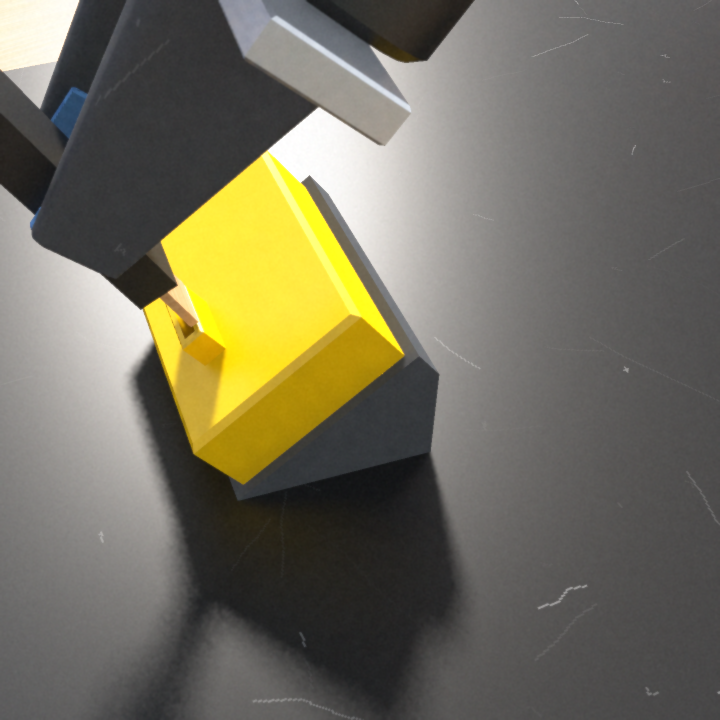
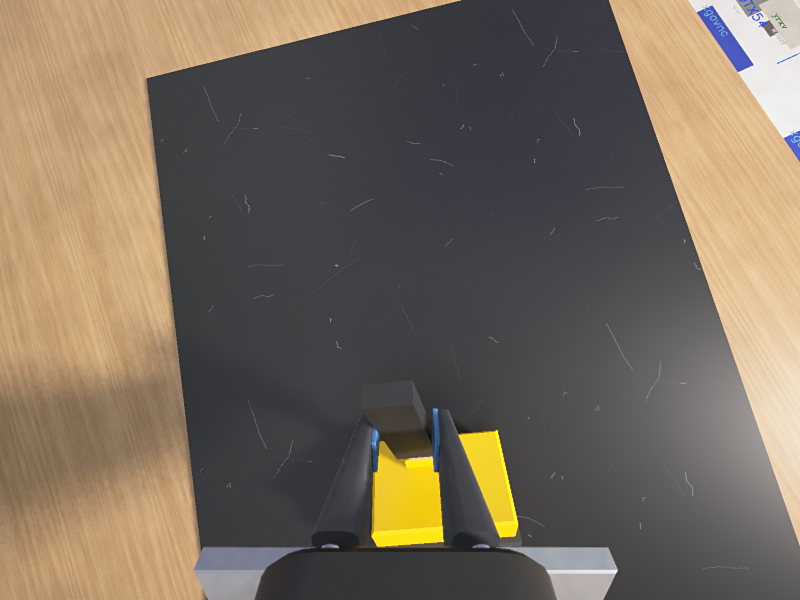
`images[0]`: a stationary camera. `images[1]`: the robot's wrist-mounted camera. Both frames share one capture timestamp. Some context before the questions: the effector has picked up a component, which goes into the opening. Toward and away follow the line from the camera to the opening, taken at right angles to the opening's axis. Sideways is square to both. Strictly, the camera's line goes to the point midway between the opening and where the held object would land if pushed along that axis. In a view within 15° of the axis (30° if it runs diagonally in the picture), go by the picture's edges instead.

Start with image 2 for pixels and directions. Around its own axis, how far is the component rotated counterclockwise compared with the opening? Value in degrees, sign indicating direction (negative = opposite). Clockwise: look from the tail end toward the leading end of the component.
-2
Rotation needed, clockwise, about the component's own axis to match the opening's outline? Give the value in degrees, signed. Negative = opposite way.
-2
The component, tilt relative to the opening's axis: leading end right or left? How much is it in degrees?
Right, 6 degrees
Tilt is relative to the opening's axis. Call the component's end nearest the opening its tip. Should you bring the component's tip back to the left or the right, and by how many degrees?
The left, 6°
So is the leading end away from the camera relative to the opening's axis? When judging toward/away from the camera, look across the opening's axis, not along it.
No
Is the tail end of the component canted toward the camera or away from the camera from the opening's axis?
Toward
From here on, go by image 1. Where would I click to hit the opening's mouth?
(182, 315)
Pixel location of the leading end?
(187, 305)
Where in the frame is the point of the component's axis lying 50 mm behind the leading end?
(14, 139)
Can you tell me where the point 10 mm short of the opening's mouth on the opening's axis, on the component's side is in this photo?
(146, 289)
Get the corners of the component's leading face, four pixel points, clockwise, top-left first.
(176, 289), (184, 284), (198, 322), (191, 326)
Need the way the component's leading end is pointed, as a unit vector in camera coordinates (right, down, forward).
[0.41, 0.47, 0.78]
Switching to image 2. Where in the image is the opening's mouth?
(421, 453)
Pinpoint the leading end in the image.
(422, 457)
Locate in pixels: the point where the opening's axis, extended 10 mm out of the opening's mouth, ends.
(419, 443)
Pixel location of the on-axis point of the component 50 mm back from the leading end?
(396, 411)
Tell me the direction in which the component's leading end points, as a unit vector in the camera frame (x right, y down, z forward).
[0.20, 0.61, 0.76]
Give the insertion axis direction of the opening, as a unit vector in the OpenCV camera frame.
[0.11, 0.72, 0.69]
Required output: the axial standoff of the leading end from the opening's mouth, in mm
0.7 mm
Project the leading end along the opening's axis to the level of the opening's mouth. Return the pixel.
(422, 458)
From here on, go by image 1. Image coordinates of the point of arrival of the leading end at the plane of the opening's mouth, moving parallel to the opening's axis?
(190, 307)
